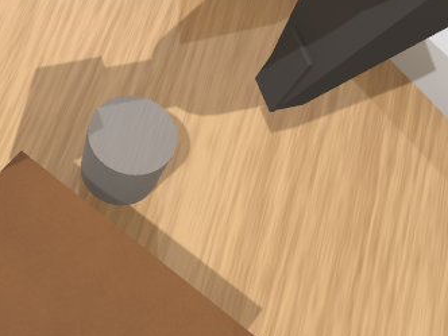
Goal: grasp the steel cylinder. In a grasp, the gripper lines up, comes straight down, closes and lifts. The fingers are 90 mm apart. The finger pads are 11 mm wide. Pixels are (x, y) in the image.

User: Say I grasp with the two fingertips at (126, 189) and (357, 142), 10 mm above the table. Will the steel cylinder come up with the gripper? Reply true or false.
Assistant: false
